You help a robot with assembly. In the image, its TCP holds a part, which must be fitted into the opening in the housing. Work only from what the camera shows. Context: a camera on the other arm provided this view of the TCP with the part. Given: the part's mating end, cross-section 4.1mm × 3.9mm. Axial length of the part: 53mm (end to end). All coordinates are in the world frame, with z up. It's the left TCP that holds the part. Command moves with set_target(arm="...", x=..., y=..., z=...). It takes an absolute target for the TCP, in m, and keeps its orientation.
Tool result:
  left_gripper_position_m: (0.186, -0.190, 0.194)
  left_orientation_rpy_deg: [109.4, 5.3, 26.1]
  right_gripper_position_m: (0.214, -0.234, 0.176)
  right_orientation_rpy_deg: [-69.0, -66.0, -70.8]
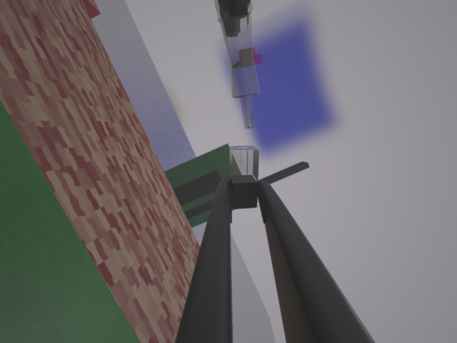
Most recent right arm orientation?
[-69.0, -66.0, -70.8]
